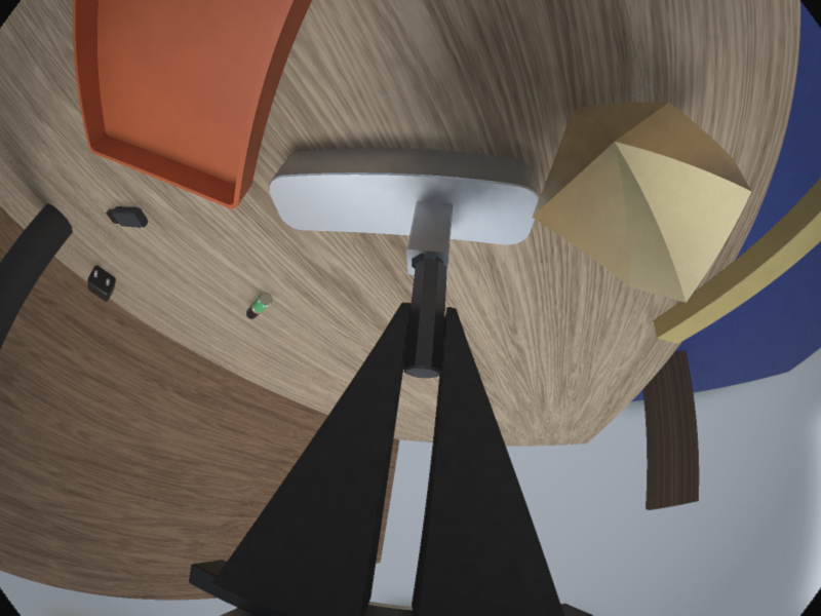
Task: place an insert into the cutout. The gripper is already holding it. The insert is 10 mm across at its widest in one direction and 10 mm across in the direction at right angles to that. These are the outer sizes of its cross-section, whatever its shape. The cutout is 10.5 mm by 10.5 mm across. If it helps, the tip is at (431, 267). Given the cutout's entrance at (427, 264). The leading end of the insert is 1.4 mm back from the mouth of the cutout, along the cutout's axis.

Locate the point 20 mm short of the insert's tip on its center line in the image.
(426, 324)
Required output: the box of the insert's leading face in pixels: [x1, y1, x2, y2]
[417, 259, 445, 275]
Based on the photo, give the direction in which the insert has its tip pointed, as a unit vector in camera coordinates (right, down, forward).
[0.10, -0.87, 0.48]
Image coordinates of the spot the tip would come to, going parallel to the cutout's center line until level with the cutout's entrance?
(431, 264)
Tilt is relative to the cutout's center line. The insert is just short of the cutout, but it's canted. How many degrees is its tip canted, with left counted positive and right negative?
+2°
